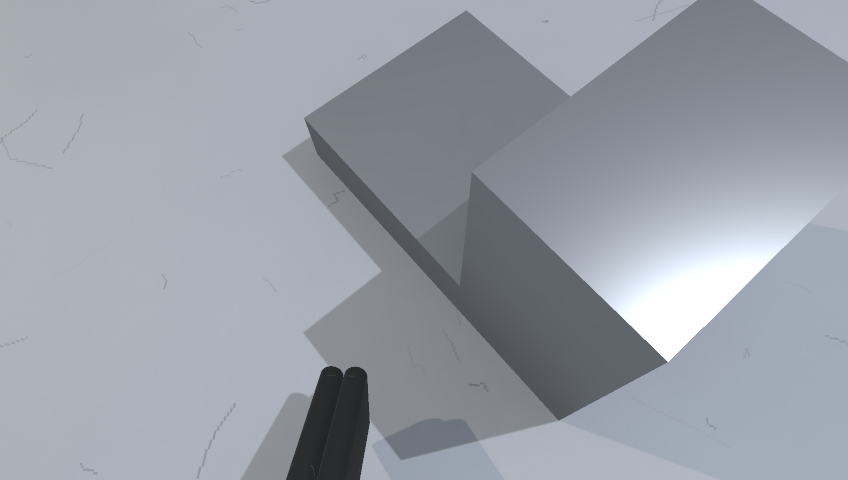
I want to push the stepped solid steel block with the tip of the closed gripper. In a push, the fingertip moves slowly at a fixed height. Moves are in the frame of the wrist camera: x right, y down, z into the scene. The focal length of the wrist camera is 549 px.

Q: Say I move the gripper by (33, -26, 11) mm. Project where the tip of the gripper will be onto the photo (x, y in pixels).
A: (505, 263)

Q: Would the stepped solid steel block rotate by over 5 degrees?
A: No

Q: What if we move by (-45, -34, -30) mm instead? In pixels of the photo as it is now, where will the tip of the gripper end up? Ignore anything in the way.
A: (2, 221)
